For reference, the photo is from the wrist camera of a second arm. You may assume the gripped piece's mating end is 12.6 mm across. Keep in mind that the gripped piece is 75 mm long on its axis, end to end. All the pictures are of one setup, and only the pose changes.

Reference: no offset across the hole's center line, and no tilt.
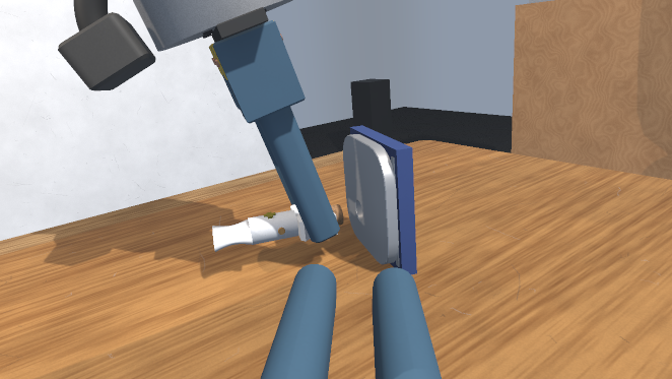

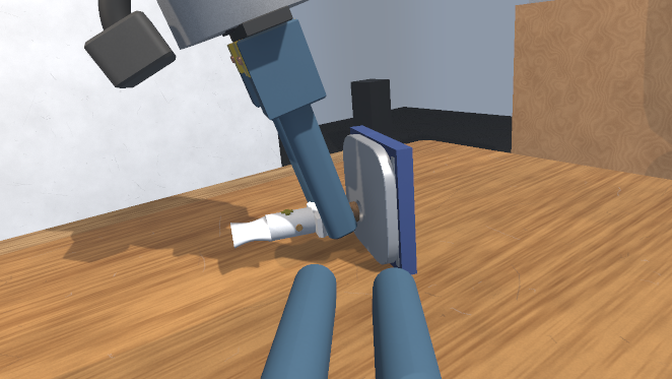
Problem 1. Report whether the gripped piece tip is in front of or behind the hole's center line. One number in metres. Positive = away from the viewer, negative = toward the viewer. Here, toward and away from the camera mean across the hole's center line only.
-0.0001
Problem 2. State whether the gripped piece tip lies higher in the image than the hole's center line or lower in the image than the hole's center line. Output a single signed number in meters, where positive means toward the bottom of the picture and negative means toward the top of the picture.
0.0000
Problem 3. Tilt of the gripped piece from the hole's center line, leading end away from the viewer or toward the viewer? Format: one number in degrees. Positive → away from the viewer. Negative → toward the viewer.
0
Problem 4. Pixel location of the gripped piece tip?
(356, 211)
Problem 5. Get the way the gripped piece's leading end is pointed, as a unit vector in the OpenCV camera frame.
[0.96, -0.16, 0.24]

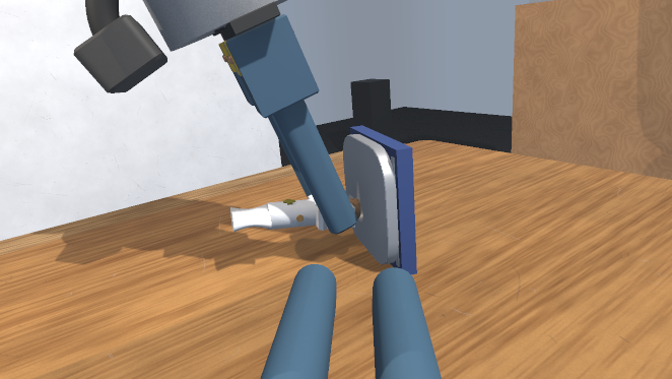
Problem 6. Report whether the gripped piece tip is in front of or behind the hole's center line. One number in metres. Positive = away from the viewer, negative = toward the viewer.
-0.0006
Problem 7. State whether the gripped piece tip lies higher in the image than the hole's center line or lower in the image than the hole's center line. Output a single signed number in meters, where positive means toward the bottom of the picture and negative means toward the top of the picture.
-0.0016
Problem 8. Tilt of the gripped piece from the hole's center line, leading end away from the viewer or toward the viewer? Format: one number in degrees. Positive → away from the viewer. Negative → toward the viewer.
2
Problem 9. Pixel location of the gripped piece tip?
(357, 208)
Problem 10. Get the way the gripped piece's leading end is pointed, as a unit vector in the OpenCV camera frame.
[0.96, -0.06, 0.27]

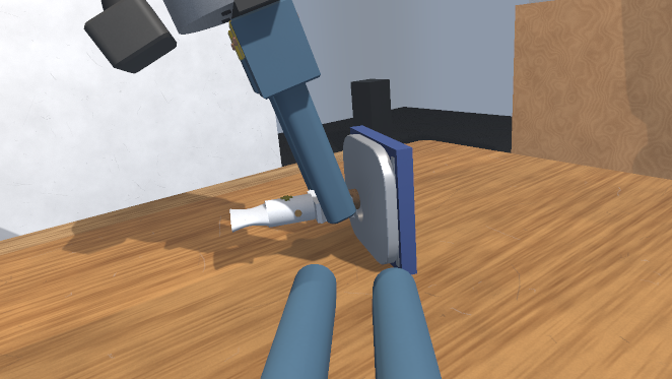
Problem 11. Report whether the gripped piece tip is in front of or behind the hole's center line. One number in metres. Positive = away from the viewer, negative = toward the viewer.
-0.0040
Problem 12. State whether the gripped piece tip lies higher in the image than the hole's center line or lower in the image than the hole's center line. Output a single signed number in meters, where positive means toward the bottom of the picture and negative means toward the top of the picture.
-0.0074
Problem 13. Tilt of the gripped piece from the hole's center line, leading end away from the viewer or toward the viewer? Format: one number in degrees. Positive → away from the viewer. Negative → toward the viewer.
-2
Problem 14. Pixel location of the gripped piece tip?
(357, 198)
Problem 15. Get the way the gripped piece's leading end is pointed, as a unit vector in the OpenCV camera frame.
[0.97, -0.15, 0.21]

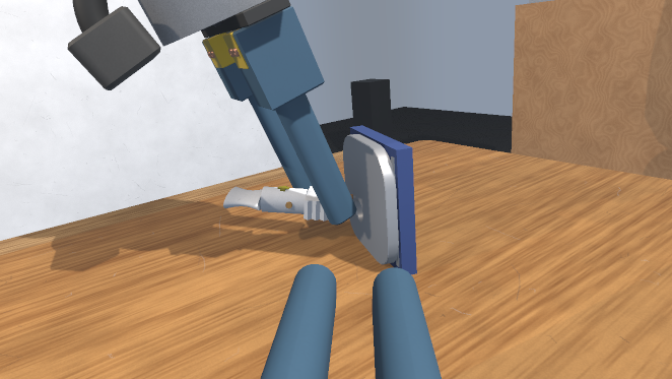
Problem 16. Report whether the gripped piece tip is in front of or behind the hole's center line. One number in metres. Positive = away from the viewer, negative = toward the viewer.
-0.0017
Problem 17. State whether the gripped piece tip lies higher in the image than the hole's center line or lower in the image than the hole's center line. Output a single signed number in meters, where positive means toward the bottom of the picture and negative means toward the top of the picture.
-0.0046
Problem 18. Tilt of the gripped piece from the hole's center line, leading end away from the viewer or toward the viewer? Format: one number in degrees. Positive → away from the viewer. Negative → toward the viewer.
-17
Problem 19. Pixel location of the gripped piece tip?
(352, 204)
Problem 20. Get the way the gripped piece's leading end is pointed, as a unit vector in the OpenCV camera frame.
[1.00, 0.05, -0.06]

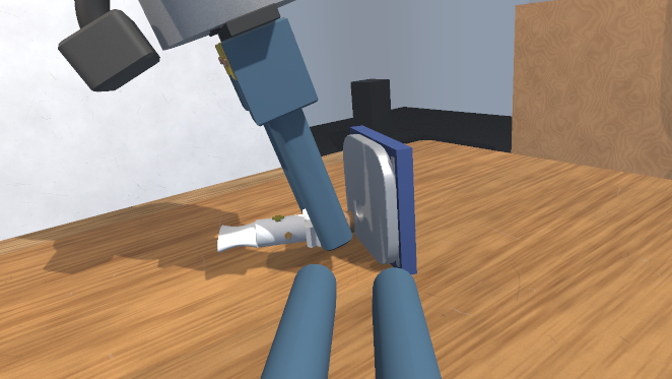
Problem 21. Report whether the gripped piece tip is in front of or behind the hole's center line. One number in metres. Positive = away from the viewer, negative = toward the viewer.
-0.0133
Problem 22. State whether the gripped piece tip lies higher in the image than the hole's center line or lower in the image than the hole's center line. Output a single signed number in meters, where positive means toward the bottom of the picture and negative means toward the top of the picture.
0.0055
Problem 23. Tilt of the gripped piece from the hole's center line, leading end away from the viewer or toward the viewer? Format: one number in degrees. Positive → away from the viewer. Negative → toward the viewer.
-8
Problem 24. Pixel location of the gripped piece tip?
(352, 221)
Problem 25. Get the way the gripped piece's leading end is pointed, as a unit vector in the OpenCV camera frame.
[0.99, -0.11, 0.10]

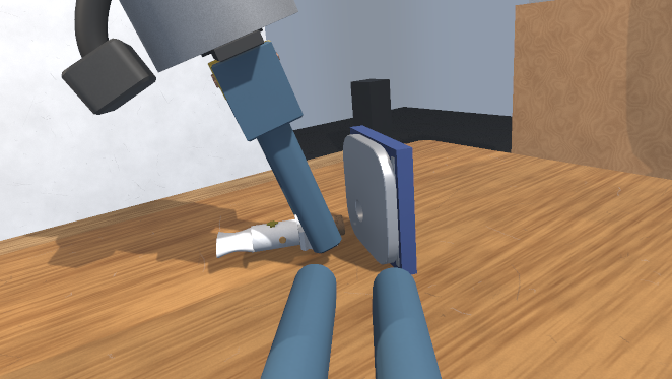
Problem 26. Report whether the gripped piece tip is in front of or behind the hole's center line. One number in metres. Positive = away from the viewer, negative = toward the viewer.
0.0044
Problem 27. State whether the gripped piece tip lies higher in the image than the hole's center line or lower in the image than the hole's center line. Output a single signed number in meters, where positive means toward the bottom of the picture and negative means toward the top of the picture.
0.0065
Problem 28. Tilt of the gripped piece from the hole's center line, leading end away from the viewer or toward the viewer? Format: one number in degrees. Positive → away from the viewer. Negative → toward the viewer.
-5
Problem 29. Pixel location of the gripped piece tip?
(342, 224)
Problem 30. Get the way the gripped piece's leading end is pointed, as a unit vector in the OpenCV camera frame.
[0.98, -0.14, 0.15]

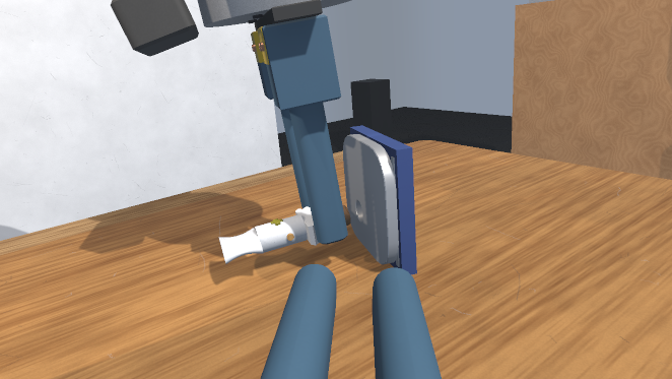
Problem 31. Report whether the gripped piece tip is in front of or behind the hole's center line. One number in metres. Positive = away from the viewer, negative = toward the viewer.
-0.0021
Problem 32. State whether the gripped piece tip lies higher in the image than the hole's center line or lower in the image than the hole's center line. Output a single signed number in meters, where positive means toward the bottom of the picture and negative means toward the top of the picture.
0.0010
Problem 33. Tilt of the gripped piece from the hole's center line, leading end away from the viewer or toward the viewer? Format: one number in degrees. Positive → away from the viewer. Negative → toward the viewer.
2
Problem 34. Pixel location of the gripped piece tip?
(346, 214)
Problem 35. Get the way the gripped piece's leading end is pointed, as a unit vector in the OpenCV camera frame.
[0.93, -0.23, 0.28]
